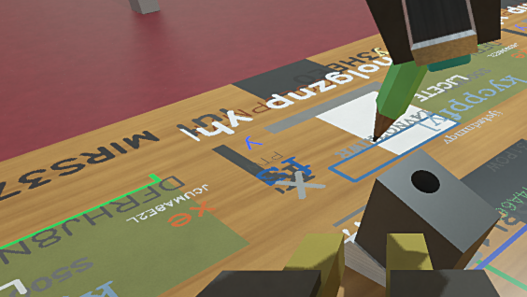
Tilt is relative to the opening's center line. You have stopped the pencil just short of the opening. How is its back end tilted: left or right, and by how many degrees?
Right, 5.6°

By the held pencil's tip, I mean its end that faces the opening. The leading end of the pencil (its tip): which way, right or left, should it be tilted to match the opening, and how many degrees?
Right, 5.6°

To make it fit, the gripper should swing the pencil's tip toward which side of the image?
Right

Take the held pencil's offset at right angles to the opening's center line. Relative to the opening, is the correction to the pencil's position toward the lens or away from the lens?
Toward the lens

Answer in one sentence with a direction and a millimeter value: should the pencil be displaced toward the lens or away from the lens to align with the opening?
It should be displaced 2.7 mm toward the lens.

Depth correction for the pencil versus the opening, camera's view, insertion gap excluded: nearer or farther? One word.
nearer

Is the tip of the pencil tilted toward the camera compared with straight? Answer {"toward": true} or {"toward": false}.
{"toward": false}

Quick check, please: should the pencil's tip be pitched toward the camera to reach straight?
Yes

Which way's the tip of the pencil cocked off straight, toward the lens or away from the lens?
Away

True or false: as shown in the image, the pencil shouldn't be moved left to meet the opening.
True

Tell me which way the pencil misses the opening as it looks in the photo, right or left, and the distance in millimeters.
Left, 23.7 millimeters
